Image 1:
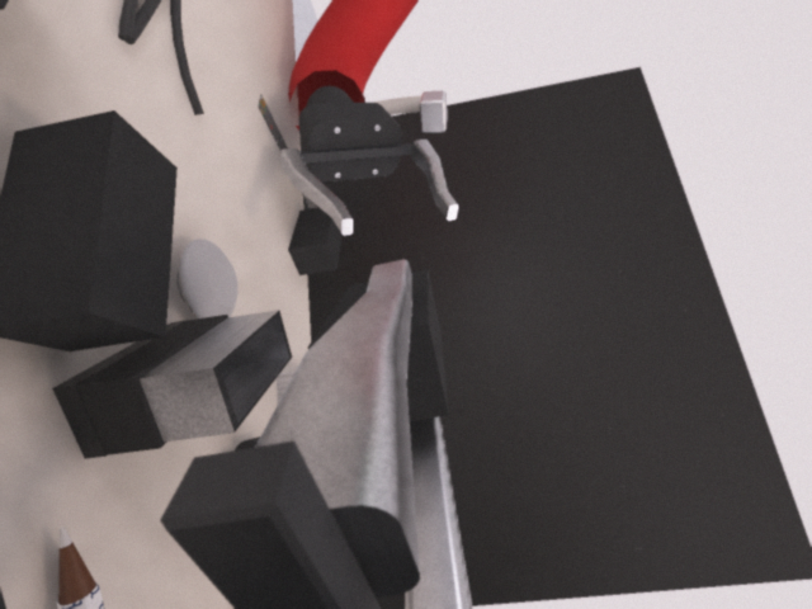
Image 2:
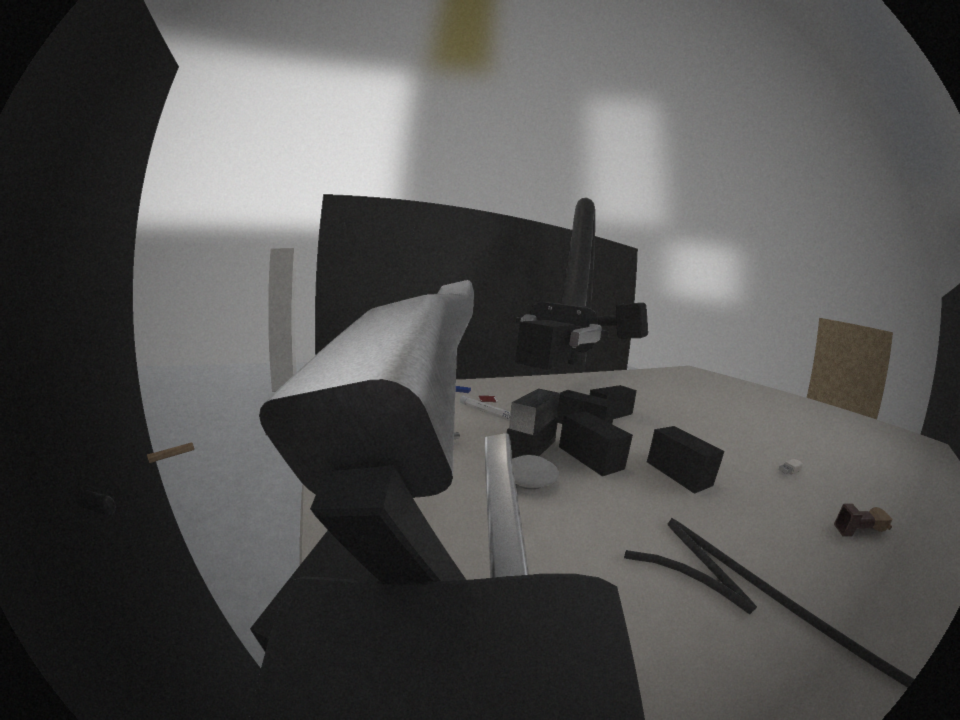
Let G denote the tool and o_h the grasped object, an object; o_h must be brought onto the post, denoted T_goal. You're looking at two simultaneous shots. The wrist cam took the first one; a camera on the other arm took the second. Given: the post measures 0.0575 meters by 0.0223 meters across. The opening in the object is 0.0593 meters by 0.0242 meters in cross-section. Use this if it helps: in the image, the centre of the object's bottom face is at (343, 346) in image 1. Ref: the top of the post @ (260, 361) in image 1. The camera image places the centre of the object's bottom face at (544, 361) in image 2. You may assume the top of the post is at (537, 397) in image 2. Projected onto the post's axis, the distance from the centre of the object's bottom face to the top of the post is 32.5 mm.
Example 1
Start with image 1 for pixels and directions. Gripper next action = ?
Tilt the object's rear end 2° down in the image, pivoting on its leading end. Shift the object 1.1 mm down in the image and 3.6 mm farther from the camera. Then guide it straight on.
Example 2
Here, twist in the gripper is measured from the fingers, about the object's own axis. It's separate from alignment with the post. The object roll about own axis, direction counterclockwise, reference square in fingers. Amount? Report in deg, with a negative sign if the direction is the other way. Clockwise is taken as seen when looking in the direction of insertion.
-12
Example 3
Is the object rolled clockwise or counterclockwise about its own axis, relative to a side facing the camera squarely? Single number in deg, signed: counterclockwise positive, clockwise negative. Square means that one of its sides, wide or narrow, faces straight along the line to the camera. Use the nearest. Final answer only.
21
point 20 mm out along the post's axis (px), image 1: (312, 353)
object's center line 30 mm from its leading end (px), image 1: (426, 330)
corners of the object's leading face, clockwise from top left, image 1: (348, 285), (365, 346), (334, 434), (306, 346)
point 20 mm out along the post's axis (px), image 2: (539, 375)
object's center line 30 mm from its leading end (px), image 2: (549, 327)
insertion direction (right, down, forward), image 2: [-0.06, 0.98, 0.19]
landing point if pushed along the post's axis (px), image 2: (541, 396)
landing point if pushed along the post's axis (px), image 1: (255, 359)
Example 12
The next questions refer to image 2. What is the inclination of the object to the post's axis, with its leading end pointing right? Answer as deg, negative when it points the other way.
-3
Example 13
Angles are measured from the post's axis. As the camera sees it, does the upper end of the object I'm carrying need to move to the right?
No
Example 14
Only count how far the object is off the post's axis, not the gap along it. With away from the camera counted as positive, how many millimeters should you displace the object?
-2.0 mm
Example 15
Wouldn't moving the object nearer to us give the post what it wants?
Yes
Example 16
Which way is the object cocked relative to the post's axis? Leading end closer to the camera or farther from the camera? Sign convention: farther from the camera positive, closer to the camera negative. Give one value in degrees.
1
